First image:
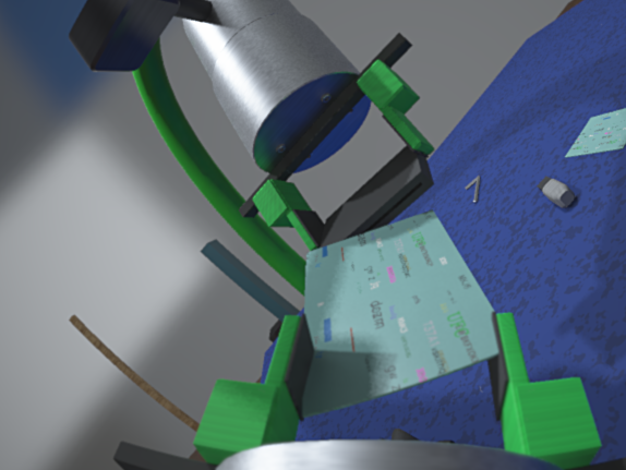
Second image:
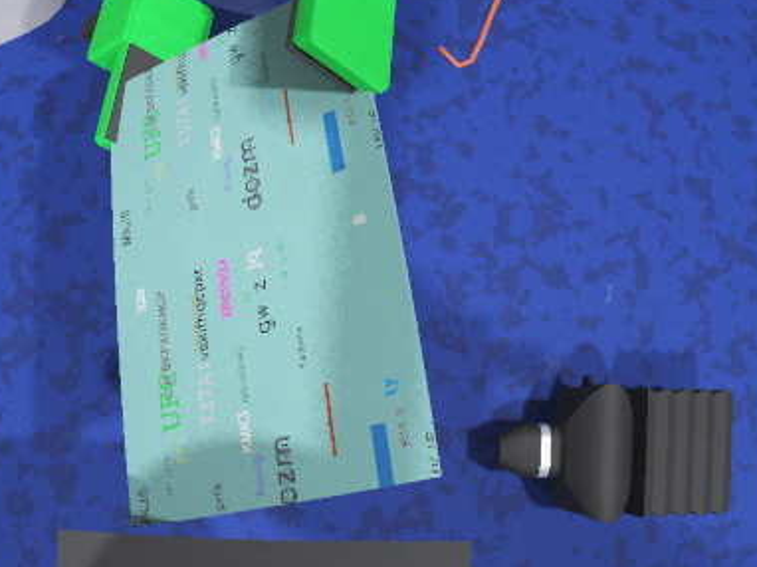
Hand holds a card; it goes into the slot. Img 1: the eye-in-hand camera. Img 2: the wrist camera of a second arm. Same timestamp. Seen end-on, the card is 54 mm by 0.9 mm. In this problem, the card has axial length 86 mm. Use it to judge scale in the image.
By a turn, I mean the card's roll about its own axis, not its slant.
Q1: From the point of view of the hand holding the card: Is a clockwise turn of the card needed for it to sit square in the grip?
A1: yes
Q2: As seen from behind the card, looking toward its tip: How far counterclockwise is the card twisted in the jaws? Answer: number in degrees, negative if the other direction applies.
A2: 15
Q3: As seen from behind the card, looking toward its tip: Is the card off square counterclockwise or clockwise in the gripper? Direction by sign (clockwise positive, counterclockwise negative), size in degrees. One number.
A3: -15
